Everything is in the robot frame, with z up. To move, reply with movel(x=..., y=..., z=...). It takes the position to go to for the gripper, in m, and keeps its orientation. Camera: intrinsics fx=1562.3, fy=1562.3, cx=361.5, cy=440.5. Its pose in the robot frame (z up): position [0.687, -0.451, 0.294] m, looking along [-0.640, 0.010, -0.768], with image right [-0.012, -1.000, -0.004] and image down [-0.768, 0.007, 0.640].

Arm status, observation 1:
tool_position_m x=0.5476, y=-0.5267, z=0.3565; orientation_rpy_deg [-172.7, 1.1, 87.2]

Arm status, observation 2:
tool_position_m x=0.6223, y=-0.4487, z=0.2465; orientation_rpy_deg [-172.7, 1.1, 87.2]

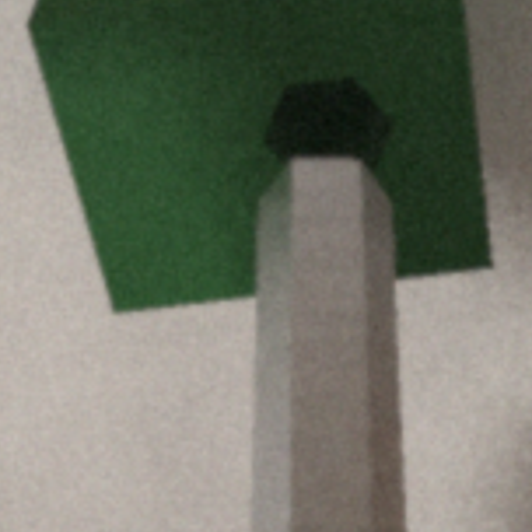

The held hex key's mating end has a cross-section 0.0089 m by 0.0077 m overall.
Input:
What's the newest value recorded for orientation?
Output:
[-172.7, 1.1, 87.2]
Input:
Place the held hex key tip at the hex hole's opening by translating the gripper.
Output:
movel(x=0.6220, y=-0.4487, z=0.2372)
